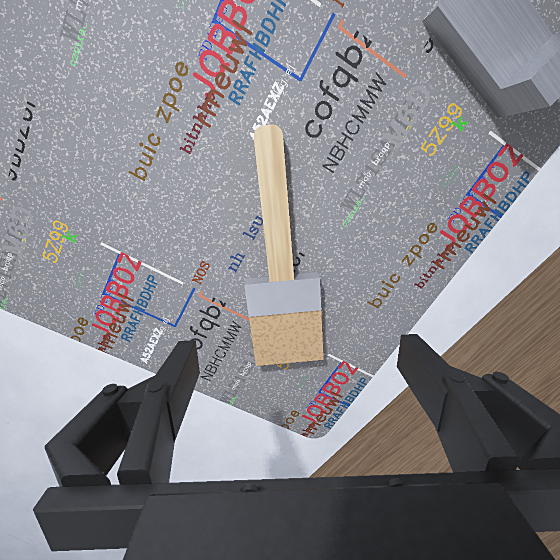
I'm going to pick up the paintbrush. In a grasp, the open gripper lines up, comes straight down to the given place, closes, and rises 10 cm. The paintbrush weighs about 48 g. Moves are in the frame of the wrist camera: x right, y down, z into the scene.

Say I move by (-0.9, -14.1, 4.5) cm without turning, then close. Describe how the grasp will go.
The fingers miss it, and close on air.
